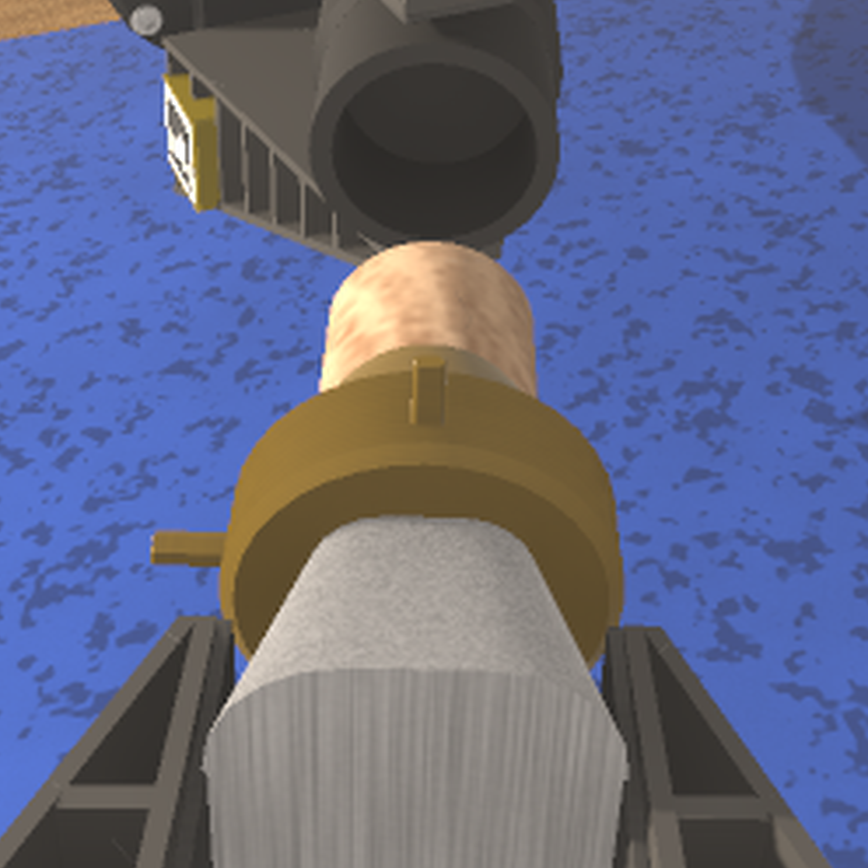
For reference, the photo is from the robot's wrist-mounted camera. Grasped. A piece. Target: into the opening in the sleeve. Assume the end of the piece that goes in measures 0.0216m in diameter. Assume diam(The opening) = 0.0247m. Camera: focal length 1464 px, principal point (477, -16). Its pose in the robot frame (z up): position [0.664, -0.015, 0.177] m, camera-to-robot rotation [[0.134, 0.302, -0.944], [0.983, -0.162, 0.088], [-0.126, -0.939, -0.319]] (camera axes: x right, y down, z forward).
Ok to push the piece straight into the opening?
Not yet. Move the piece 6 mm closer to the camera. Then guide it straight in.
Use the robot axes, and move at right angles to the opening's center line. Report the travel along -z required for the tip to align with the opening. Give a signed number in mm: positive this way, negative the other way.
-6
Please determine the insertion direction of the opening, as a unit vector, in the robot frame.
[-0.98, 0.14, 0.13]
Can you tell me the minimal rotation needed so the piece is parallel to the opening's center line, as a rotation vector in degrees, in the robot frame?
[0, 0, 0]
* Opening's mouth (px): (434, 153)
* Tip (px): (431, 320)
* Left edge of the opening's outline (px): (331, 150)
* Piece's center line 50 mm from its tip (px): (416, 747)
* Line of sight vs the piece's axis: 39 deg
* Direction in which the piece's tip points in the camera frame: [-0.01, -0.44, 0.90]
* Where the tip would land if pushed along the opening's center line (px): (435, 192)
